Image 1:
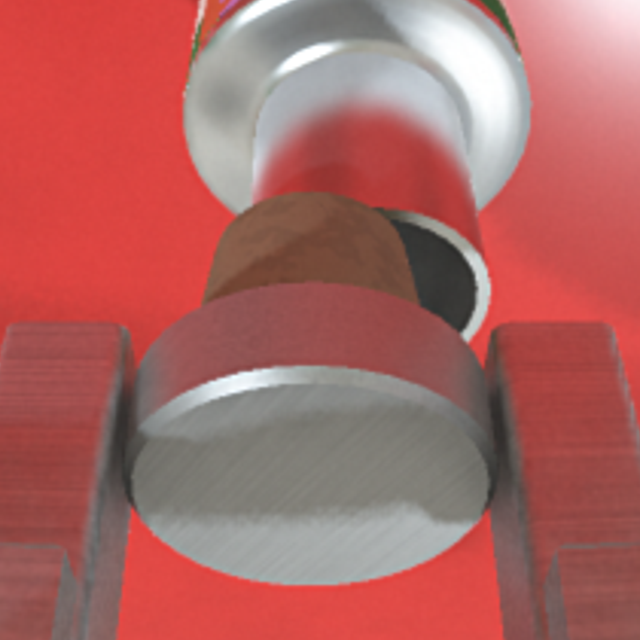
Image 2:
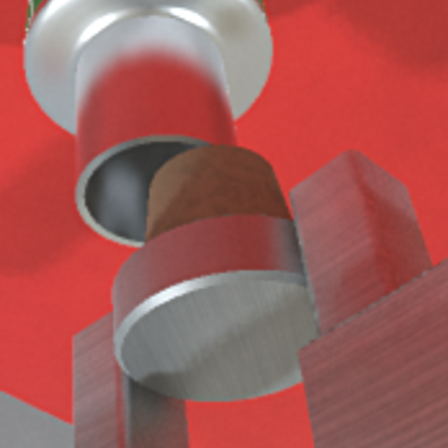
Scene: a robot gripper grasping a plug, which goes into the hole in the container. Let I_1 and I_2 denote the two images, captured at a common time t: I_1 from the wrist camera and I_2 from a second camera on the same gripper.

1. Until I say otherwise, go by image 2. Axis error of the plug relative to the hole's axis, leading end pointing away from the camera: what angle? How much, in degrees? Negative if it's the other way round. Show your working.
If it were straight, the plug would be seen about 48° from end-on
It's seen about 48° from end-on
Its tail end leans 48 - 48 = 0°
So: 0
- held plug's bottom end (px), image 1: (310,265)
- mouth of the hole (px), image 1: (367,301)
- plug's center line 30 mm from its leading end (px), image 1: (310,485)
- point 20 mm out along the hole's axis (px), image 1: (375,437)
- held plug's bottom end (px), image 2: (213,190)
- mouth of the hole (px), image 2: (160,195)
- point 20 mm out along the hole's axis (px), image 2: (168,291)
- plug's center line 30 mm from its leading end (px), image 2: (234,339)
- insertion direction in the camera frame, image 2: [-0.03, -0.61, 0.79]
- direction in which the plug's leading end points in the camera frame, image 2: [-0.03, -0.61, 0.79]
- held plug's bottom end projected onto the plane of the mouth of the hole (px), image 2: (213,189)
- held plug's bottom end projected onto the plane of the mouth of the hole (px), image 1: (310,264)
